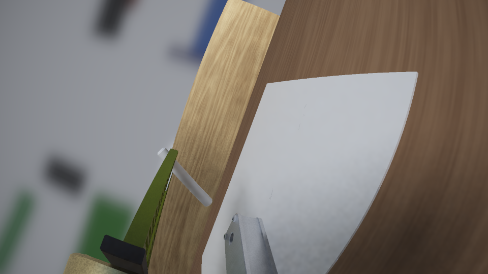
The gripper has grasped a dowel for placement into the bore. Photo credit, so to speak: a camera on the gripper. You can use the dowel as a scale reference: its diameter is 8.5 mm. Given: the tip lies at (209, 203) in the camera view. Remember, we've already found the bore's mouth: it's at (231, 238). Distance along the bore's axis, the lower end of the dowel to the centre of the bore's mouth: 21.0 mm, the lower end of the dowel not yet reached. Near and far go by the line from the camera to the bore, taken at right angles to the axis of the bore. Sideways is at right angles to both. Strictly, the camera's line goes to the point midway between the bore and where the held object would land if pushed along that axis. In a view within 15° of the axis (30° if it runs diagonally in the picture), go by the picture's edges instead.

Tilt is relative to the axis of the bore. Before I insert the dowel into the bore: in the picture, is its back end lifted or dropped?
Lifted
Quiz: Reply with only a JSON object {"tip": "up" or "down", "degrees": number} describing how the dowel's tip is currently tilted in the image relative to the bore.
{"tip": "down", "degrees": 28}
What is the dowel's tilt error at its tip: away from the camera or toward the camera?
The tip is off by 18° away from the camera.
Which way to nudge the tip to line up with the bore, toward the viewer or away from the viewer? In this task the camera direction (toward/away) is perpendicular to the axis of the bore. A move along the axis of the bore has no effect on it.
Toward
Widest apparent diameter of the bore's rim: 12 px
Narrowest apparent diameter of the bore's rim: 4 px
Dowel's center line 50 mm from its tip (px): (167, 158)
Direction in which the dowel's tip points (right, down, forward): [0.60, 0.77, 0.23]
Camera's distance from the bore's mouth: 16.6 cm
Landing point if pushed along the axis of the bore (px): (233, 210)
